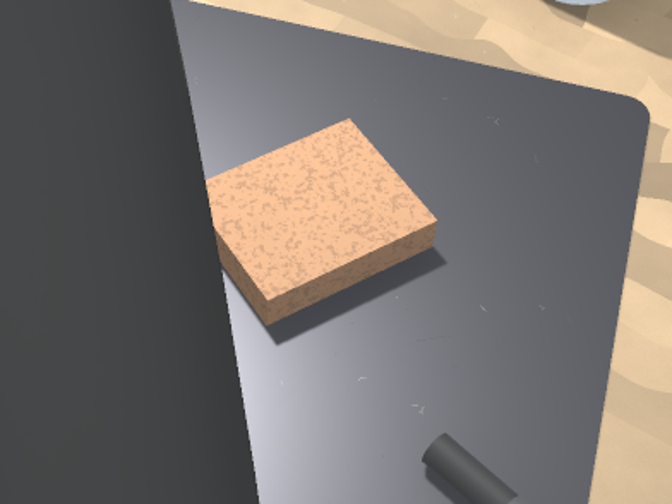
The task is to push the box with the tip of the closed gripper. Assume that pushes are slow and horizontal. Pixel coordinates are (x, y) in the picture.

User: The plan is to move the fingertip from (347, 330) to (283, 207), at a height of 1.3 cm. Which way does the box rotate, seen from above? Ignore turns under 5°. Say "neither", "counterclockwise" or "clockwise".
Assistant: clockwise
